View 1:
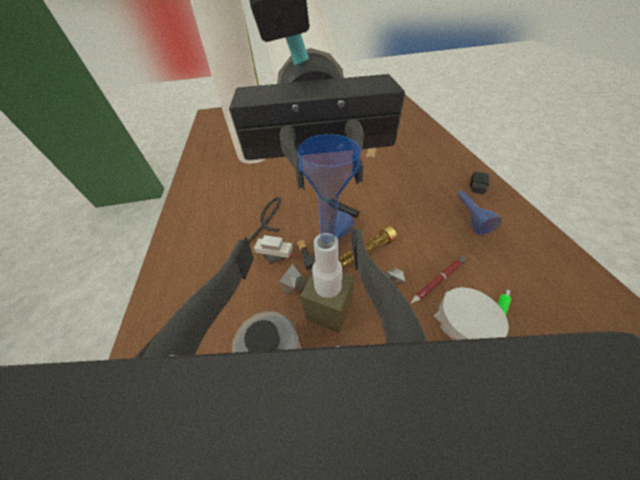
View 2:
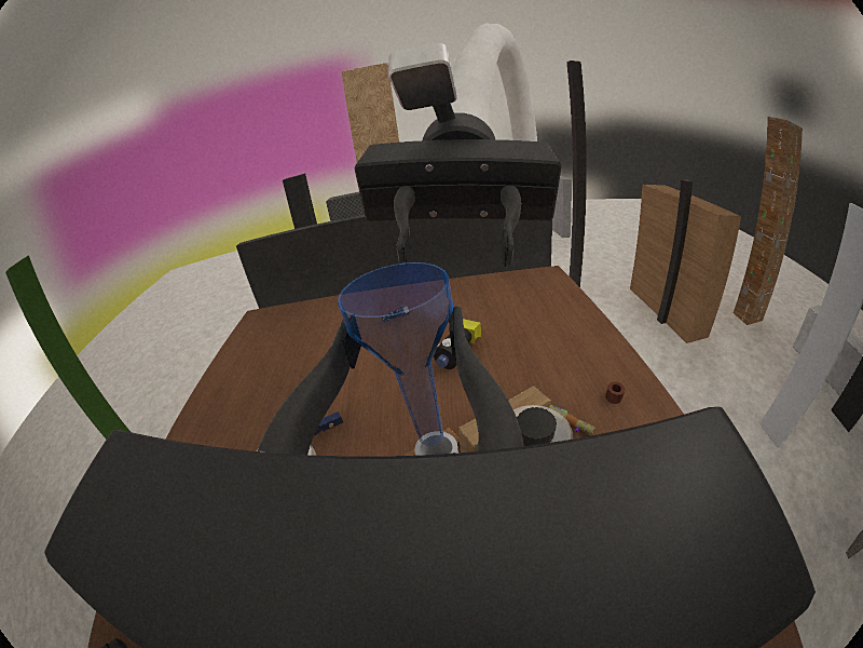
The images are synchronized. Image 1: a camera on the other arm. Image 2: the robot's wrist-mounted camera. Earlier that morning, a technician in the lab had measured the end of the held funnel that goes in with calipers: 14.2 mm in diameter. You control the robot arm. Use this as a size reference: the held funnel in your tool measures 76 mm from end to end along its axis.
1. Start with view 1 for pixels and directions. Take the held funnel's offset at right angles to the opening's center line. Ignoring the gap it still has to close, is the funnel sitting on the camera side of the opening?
Yes

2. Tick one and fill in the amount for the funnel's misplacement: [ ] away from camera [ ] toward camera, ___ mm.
Toward camera, 1.7 mm

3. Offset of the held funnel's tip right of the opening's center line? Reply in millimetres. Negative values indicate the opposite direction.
1.6

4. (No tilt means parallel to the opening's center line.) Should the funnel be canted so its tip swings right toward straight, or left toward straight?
Right

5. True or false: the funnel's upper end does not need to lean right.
true
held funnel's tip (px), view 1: (327, 237)
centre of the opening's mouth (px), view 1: (325, 241)
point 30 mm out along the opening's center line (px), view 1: (324, 215)
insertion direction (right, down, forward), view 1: [0.05, 0.65, 0.75]
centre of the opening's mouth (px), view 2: (436, 447)
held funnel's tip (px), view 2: (431, 436)
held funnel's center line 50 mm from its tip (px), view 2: (408, 351)
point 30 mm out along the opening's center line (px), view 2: (427, 405)
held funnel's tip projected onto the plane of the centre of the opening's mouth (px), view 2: (433, 444)
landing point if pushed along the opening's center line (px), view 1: (327, 243)

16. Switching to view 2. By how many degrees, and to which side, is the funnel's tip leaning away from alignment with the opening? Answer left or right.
2.3 degrees, right

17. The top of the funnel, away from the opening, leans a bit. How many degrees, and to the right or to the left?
2.3° to the left
